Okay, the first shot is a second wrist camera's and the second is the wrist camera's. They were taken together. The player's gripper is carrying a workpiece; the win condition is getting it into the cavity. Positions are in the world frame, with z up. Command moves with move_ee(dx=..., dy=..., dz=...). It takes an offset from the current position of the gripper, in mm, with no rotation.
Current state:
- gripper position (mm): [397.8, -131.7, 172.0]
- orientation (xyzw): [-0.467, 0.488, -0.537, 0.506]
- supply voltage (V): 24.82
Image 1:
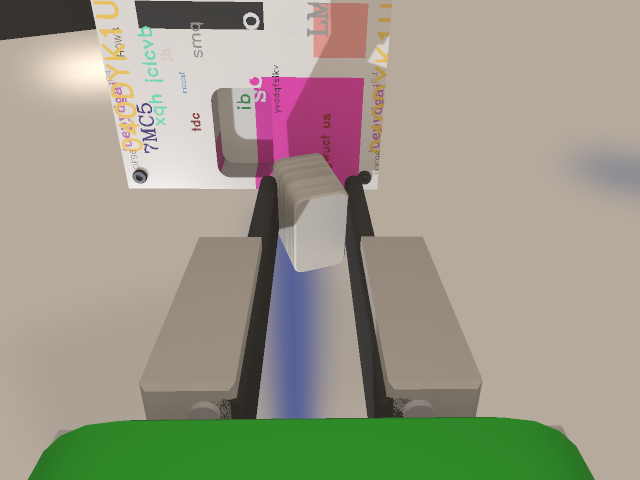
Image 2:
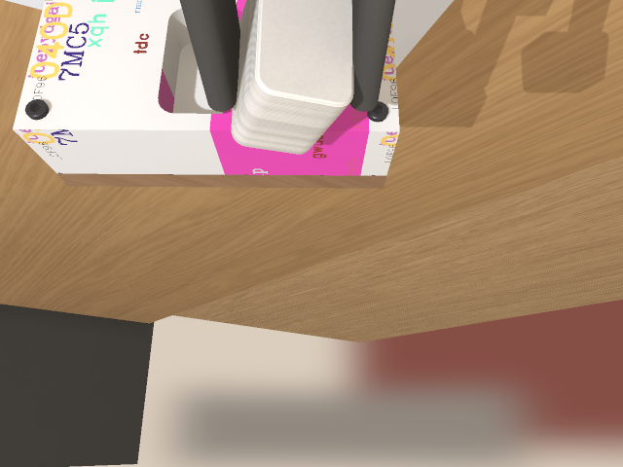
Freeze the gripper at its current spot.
move_ee(dx=0.0, dy=0.0, dz=0.0)
